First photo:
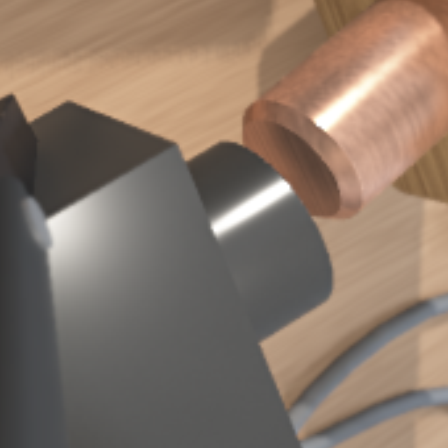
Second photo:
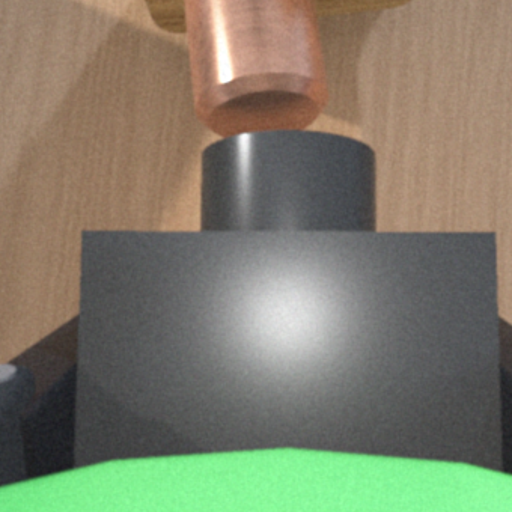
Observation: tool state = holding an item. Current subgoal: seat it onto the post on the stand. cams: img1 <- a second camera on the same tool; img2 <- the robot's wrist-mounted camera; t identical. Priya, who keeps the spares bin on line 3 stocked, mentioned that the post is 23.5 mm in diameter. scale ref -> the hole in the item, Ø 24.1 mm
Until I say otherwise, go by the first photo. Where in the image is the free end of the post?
(288, 169)

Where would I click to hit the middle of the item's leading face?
(266, 222)

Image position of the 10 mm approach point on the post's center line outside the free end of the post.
(241, 209)

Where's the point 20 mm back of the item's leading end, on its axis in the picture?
(157, 289)

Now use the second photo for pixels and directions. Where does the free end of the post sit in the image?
(263, 118)

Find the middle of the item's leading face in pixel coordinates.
(288, 157)

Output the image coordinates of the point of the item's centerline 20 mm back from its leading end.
(287, 275)

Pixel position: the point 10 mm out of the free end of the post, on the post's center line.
(270, 172)

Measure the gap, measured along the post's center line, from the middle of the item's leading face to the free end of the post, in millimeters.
8.5

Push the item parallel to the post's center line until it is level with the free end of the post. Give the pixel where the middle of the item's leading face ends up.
(282, 110)

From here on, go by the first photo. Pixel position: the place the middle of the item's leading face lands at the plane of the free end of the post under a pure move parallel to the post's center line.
(305, 188)

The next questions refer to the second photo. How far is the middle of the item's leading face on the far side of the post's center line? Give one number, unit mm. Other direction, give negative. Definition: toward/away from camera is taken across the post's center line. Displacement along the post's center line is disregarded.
-2.0

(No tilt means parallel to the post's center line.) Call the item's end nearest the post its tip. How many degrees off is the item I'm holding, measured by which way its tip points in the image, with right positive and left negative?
7°

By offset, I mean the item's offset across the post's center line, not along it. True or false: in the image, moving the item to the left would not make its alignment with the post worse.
True

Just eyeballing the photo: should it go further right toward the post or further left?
It should go further left.

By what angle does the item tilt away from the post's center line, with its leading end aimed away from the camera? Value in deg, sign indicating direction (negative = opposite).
-5

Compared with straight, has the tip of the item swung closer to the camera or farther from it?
closer
